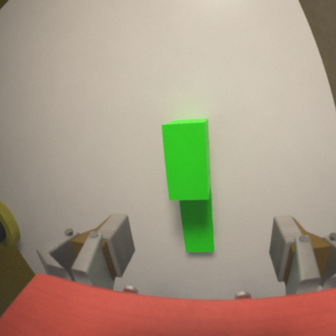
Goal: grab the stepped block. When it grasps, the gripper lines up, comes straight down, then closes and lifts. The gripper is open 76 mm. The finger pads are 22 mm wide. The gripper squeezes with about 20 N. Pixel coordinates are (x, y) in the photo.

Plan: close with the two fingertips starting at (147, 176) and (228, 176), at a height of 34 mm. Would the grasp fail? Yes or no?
No
